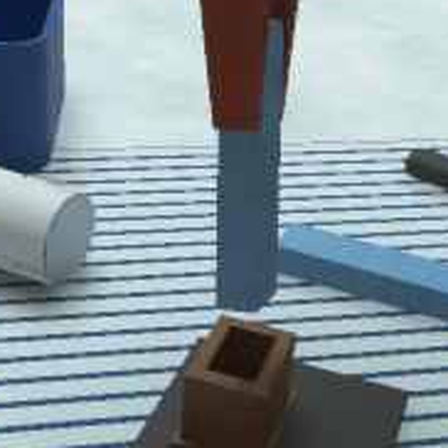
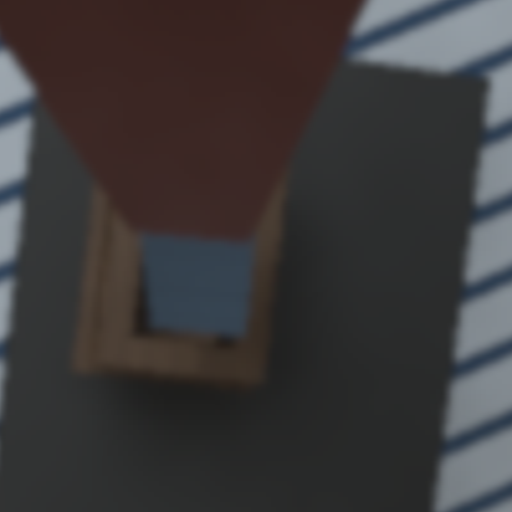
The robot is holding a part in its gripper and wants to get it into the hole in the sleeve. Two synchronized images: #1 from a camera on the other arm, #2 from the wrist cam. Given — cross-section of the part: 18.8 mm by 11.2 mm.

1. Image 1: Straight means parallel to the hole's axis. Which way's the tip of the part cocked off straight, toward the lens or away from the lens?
Toward

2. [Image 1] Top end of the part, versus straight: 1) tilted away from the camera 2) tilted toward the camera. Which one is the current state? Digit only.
1

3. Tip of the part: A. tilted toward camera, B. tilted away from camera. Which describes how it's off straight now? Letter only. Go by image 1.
A

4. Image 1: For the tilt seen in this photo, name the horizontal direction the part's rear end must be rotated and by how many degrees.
Right, 4°
